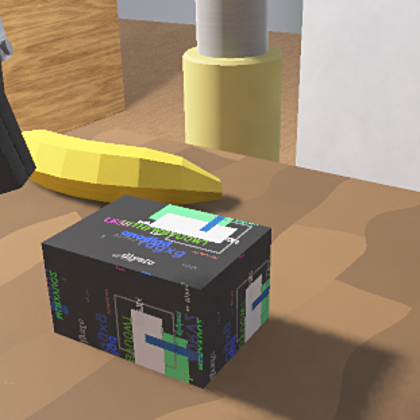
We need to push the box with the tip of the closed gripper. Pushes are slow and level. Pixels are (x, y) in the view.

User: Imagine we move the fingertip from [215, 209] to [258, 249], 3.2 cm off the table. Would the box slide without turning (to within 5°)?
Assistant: No.
